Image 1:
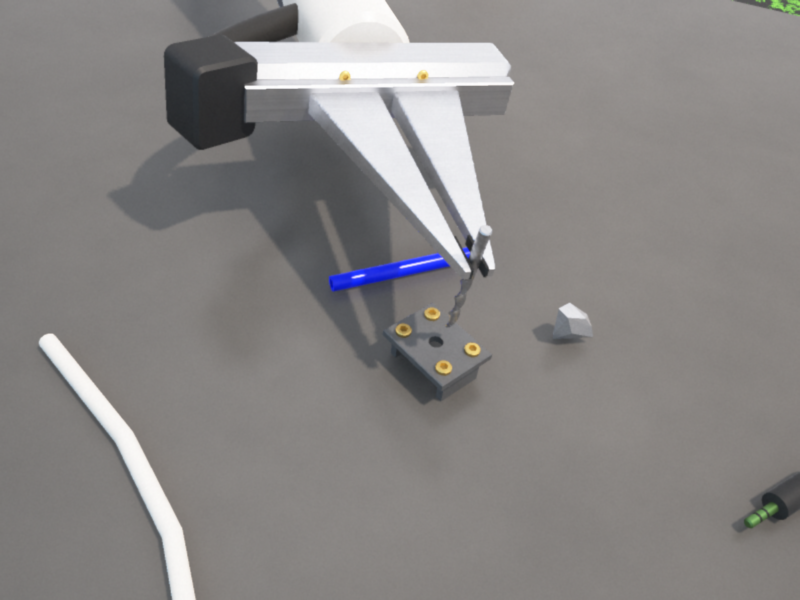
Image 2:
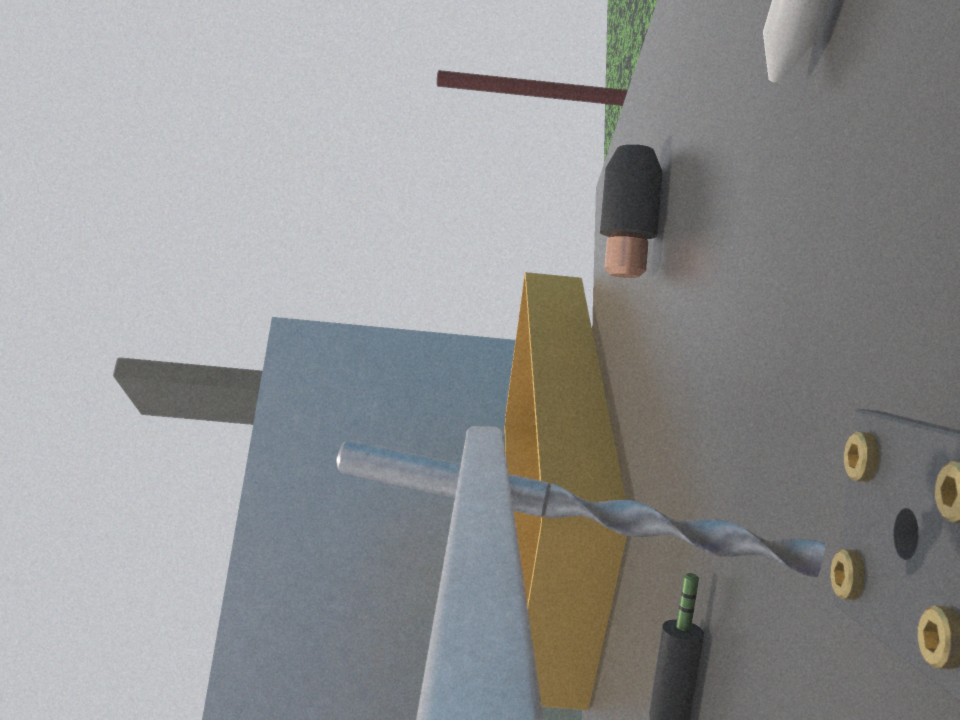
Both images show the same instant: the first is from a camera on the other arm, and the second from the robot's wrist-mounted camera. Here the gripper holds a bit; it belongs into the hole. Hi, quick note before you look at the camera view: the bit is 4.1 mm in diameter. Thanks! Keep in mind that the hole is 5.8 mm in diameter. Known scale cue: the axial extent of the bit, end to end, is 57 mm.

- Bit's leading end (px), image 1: (450, 324)
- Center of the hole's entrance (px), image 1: (435, 341)
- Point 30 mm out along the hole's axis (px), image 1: (446, 285)
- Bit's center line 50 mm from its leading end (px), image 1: (480, 243)
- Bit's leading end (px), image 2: (820, 560)
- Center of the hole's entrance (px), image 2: (905, 533)
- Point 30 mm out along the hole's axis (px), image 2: (639, 510)
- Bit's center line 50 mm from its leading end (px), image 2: (398, 467)
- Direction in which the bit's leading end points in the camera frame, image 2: [0.97, 0.19, -0.15]
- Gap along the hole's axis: 8.5 mm
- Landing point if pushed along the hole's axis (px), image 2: (894, 566)
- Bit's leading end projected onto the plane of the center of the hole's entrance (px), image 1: (447, 339)
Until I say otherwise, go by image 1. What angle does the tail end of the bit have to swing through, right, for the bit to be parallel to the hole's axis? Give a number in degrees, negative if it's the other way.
-5
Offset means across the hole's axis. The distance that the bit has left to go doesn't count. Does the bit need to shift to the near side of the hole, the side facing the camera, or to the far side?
near
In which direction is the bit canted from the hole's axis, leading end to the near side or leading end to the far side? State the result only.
Far side
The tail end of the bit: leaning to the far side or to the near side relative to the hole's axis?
Near side
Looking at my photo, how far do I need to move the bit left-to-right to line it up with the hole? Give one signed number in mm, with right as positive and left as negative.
-4.0 mm
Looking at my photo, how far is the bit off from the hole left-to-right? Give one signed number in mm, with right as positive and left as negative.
+4.0 mm
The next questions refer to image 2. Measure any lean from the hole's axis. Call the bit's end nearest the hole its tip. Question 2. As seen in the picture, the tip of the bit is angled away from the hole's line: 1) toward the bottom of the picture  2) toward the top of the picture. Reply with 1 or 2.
1
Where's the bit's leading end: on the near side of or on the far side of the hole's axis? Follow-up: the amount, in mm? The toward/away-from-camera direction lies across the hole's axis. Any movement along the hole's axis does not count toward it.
Far side, 2.6 mm
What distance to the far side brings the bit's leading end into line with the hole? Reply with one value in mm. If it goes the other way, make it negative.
-2.6
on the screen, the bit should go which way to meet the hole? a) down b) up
b
